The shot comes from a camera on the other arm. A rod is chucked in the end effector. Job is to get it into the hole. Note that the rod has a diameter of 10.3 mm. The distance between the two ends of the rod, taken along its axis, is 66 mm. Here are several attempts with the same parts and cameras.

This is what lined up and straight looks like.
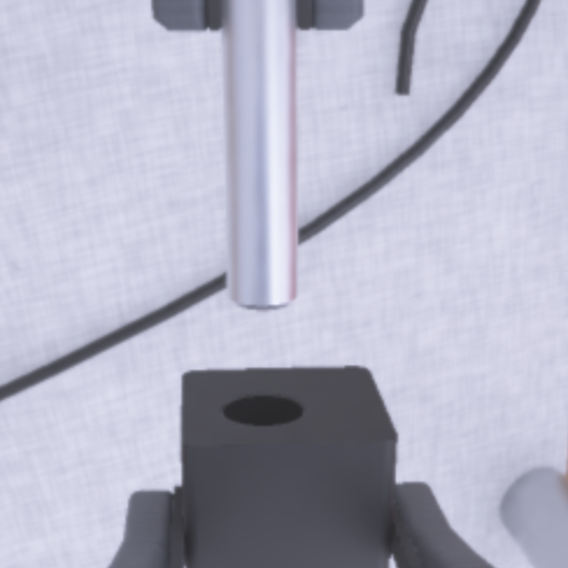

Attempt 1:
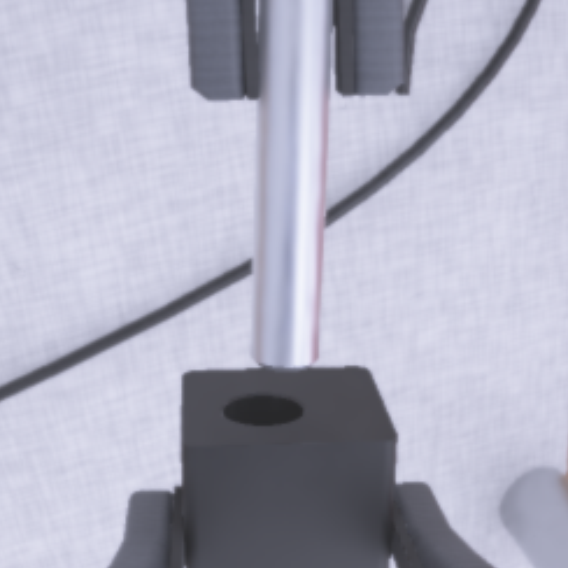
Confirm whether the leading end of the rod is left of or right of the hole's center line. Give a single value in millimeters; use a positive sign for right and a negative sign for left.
3.2
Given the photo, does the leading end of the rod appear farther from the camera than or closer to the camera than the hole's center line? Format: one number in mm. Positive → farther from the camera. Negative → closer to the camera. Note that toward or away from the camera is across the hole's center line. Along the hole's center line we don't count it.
0.2
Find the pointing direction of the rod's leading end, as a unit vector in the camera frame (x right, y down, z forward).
[-0.02, 0.90, 0.44]

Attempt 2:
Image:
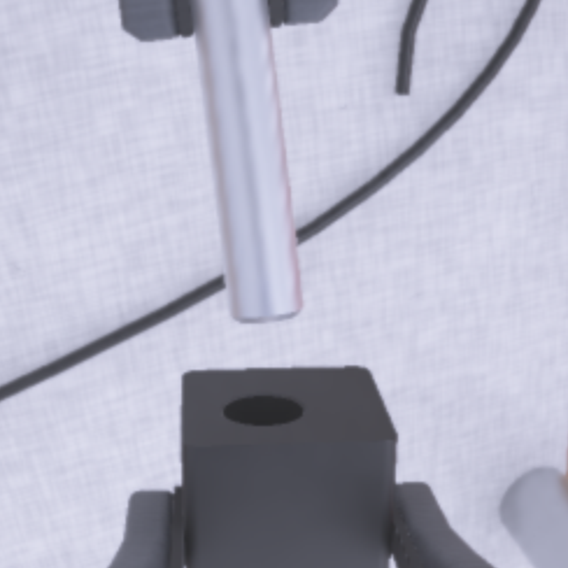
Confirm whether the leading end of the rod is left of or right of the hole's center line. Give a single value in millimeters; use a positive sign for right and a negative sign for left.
0.7
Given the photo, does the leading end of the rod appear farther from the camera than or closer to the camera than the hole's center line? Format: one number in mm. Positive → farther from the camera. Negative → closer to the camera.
-10.8
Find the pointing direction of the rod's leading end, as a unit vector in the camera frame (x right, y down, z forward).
[0.12, 0.94, 0.31]

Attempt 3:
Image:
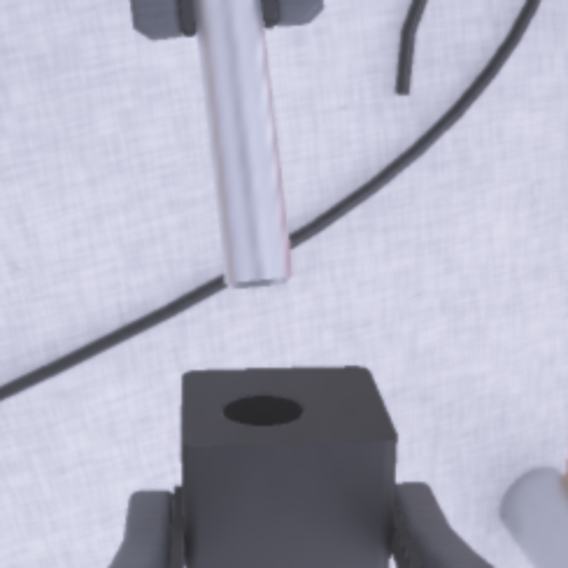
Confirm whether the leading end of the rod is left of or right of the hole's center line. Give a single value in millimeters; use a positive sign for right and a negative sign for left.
-0.4
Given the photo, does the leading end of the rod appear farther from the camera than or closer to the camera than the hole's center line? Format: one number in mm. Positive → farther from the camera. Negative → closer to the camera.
4.6
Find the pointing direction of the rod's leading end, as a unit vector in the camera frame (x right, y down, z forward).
[0.11, 0.97, 0.22]
